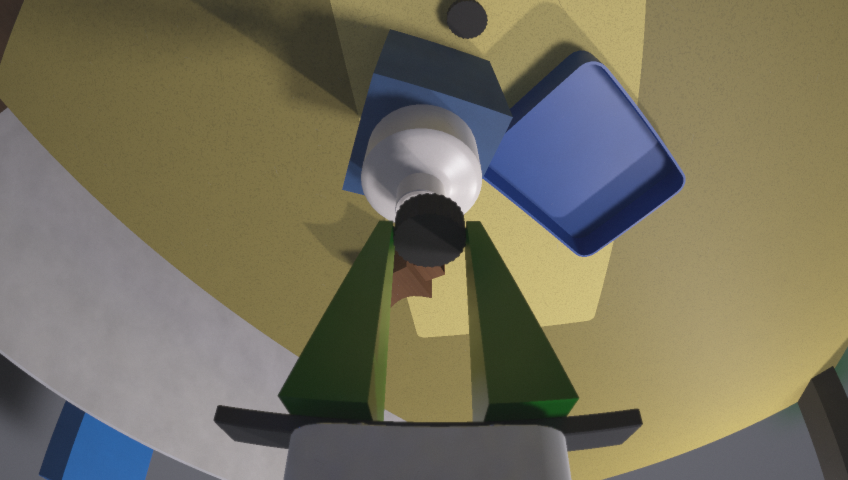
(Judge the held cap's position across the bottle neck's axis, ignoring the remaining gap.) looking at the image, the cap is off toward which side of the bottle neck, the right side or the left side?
the right side
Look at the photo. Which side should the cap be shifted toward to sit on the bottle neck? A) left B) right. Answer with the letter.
A
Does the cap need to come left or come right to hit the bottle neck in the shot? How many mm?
Left, 4.4 mm
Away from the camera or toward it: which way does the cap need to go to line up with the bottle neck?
away
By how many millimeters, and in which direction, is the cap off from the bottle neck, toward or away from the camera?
13.3 mm toward the camera
